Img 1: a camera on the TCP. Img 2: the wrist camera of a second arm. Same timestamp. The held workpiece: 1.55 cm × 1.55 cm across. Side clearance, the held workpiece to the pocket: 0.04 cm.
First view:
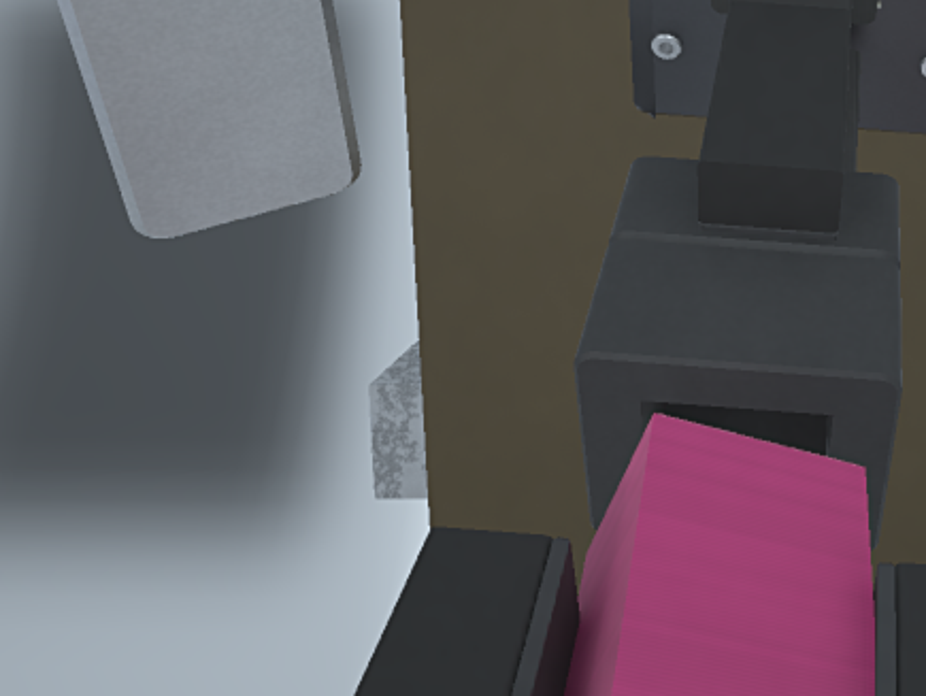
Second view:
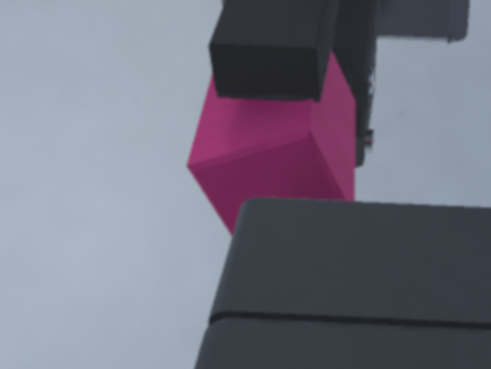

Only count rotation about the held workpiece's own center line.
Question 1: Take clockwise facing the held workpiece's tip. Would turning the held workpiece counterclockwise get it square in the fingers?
No
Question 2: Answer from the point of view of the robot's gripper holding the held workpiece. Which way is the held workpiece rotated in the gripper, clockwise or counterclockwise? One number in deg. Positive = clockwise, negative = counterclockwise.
18.7
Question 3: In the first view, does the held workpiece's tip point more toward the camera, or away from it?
Away
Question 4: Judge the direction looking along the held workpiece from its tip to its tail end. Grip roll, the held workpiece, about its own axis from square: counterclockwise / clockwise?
Counterclockwise
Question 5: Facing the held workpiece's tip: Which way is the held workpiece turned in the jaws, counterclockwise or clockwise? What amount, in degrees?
Counterclockwise, 18.7 degrees
